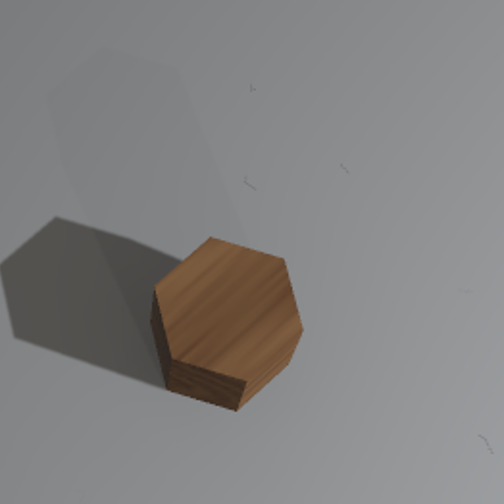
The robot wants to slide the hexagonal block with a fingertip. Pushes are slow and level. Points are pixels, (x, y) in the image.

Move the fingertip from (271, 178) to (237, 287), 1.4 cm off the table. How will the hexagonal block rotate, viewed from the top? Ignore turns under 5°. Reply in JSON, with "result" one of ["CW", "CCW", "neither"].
{"result": "neither"}
